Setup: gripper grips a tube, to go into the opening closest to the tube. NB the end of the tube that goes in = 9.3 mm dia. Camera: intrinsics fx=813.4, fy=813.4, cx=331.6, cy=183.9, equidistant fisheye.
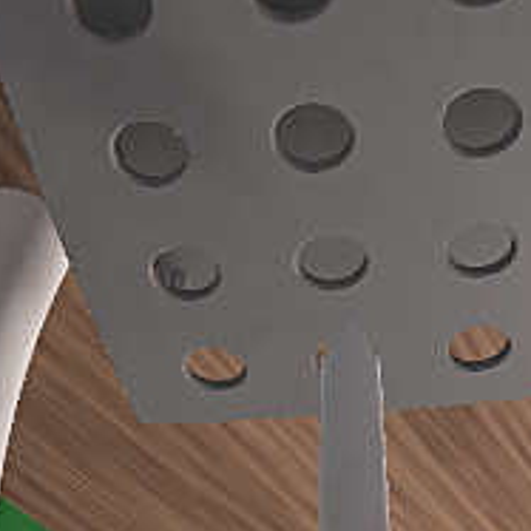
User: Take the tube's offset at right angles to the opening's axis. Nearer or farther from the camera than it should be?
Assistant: nearer
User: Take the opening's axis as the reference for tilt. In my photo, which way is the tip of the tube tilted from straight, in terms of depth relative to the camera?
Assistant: Away from the camera
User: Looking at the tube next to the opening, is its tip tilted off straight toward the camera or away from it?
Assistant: Its tip is tilted off away from the camera.
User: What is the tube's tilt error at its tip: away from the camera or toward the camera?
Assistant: The tip is off by 3° away from the camera.
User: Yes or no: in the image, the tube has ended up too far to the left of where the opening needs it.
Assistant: No
